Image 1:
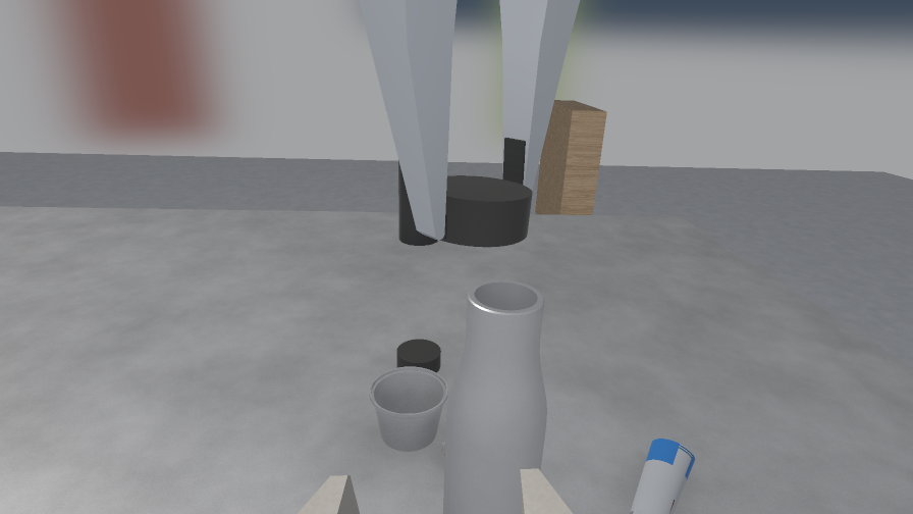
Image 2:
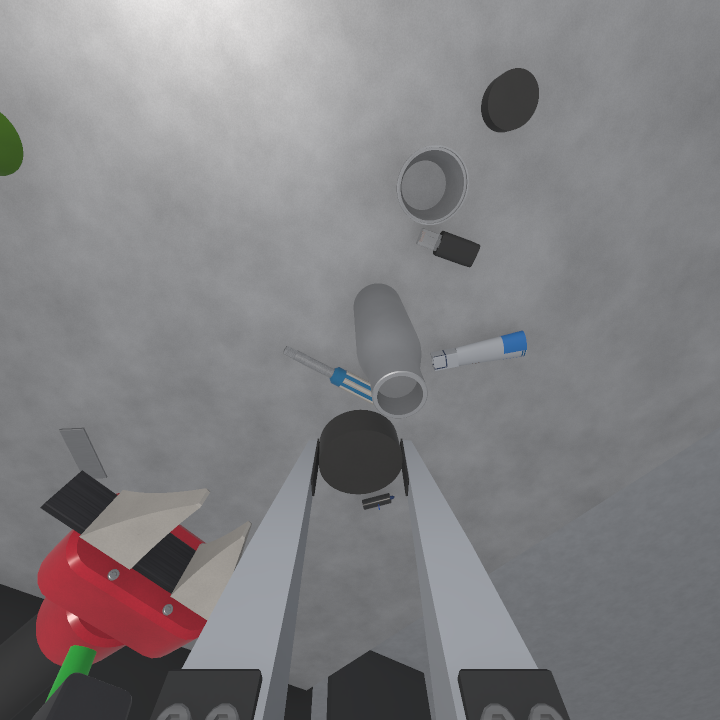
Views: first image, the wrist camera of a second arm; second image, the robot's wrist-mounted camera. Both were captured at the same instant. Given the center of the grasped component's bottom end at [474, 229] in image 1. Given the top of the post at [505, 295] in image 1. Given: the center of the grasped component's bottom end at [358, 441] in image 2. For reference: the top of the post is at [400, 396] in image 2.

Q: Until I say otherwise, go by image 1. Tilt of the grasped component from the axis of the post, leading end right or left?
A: Left
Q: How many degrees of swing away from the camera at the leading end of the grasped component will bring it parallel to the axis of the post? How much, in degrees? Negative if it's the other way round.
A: 2
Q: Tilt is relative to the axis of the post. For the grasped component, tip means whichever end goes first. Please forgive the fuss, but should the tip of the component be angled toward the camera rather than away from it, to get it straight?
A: No
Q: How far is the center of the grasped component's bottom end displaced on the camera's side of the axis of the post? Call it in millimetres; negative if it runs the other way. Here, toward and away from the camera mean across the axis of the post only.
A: 17.6
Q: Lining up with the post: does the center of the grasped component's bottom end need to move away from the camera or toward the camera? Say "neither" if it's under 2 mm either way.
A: Away
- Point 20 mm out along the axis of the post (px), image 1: [510, 242]
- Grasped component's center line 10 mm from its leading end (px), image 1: [477, 196]
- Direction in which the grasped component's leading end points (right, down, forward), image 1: [-0.07, 0.93, 0.35]
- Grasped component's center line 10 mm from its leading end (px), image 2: [360, 458]
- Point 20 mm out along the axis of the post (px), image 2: [406, 421]
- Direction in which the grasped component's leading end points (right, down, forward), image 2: [-0.08, -0.45, 0.89]
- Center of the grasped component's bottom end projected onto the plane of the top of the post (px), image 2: [356, 401]
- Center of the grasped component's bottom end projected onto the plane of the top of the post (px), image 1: [469, 317]
